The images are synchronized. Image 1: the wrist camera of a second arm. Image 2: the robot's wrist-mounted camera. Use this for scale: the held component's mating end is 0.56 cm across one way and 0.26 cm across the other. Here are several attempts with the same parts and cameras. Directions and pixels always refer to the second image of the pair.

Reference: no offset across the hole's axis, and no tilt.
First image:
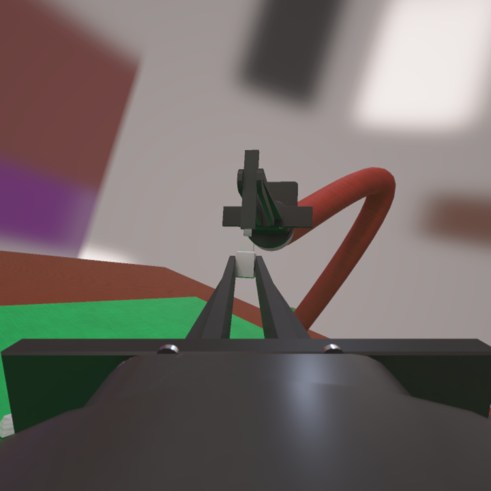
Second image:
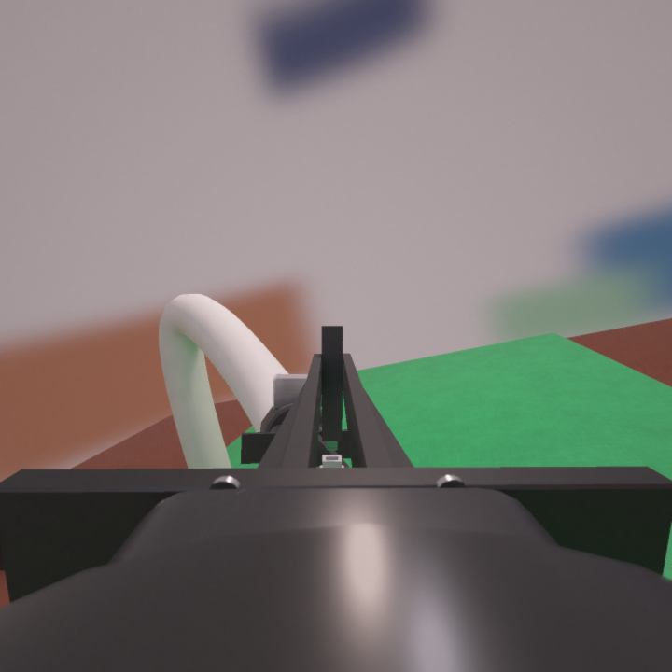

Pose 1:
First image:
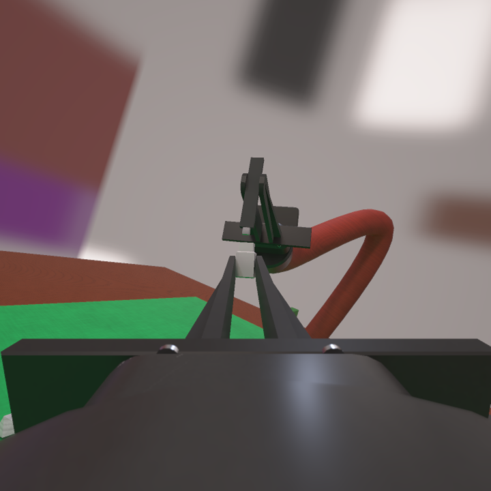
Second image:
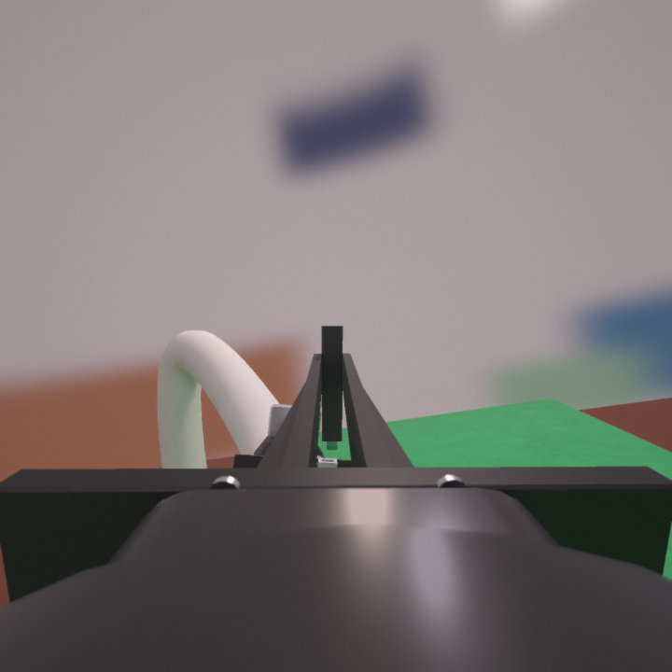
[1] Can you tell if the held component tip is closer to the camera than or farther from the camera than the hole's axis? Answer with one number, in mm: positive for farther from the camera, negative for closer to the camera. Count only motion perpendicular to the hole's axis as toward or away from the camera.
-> -1.8
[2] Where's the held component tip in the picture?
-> [331, 449]
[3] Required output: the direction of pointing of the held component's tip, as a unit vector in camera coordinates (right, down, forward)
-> [0.00, 0.99, 0.15]

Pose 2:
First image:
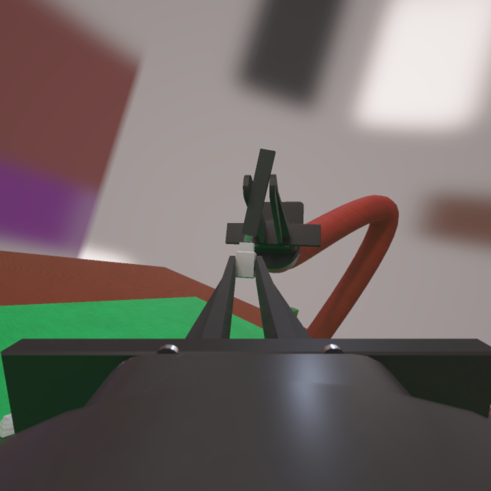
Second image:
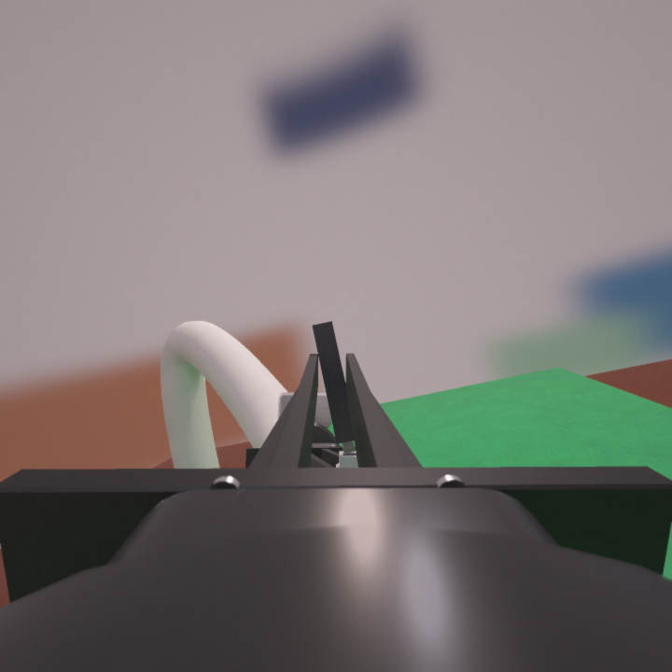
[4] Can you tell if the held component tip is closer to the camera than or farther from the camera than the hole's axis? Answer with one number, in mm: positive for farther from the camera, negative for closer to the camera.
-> -0.2
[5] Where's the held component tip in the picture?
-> [349, 452]
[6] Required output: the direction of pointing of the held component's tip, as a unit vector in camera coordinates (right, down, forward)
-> [0.21, 0.96, -0.18]
